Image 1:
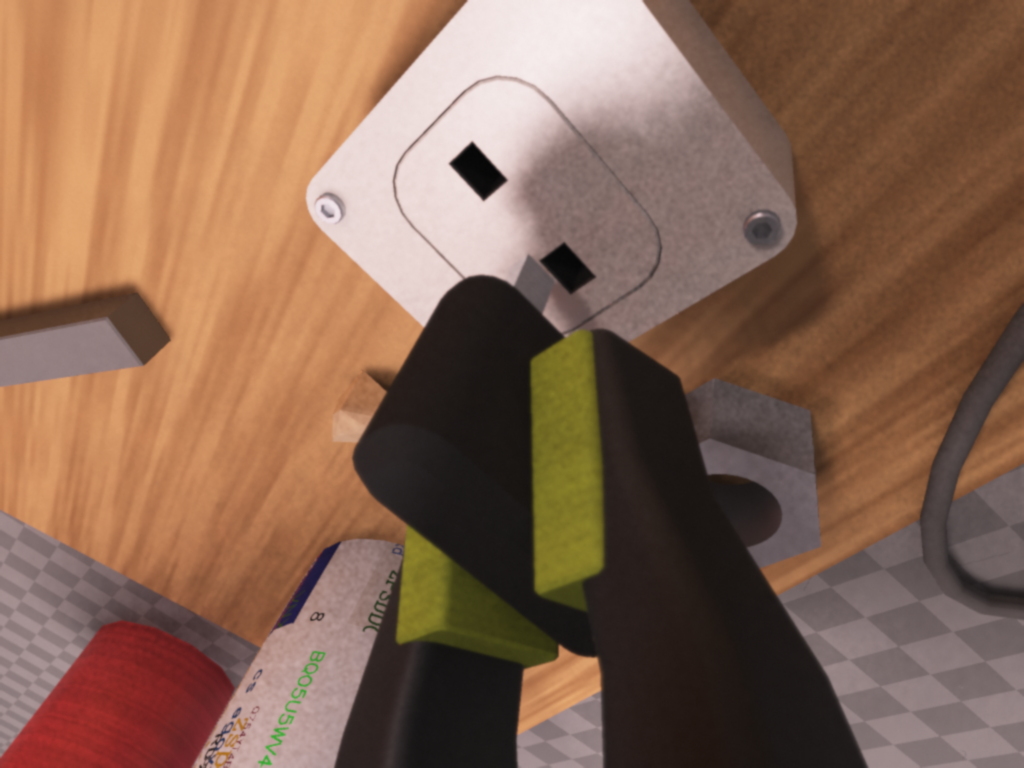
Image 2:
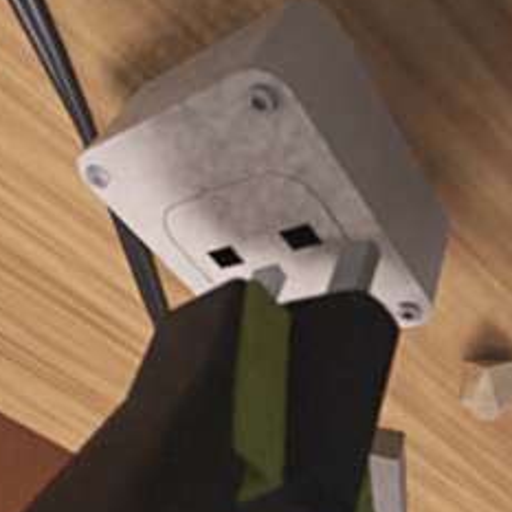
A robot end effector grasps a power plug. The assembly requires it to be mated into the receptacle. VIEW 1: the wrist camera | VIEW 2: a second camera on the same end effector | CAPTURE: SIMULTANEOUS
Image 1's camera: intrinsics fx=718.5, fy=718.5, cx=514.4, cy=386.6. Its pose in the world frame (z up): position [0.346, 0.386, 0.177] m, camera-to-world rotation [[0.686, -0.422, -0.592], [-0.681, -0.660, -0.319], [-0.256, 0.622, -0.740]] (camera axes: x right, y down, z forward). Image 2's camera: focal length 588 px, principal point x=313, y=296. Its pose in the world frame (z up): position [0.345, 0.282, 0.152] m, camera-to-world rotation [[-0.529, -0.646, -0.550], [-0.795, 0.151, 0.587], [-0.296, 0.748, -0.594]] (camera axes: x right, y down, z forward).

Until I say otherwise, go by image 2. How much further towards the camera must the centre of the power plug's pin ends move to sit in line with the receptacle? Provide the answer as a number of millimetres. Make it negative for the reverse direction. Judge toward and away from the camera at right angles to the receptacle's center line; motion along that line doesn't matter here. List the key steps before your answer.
Image 2: tip at x=314, y=260, receptacle at x=261, y=248
Image 1: tip at x=578, y=318, receptacle at x=524, y=221
Let g be the gap along the axis, d the offset away from image 2's camera, and s the offset to the right in image 2
s ≈ 11.0 mm
In image 2 it looks -2.6 mm out along the axis: 0.78 g + 0.62 d - 0.03 s = -2.6
In image 1 it looks 15.6 mm across the axis (right is positive): -0.95 d + 0.31 s = 15.6
Solving: g = 7.3 mm, d = -12.8 mm
=> -12.8
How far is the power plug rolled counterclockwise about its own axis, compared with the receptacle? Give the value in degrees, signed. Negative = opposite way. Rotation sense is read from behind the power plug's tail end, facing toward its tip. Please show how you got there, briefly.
Across its tip, its midline runs from x=309, y=253 to x=319, y=267
Matched to the receptacle, that would run from x=309, y=253 to x=319, y=267
So it's rolled about 0°
=> 0
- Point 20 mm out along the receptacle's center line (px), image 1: x=490, y=283
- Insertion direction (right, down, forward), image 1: [0.26, -0.62, 0.74]
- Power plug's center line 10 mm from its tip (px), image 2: x=299, y=298
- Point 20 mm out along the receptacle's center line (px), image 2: x=225, y=318
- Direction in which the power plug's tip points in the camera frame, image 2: [0.28, -0.74, 0.61]
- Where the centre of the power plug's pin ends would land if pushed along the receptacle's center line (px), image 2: x=325, y=234
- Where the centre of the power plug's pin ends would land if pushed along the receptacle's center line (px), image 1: x=586, y=295
